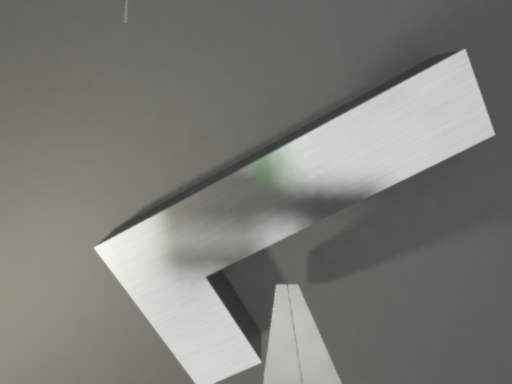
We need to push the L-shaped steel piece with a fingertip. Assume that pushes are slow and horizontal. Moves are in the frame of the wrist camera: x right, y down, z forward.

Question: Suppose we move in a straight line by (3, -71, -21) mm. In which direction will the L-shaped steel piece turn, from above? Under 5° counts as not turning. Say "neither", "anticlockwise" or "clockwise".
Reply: anticlockwise

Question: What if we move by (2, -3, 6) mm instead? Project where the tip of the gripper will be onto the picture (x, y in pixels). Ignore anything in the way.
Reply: (290, 287)
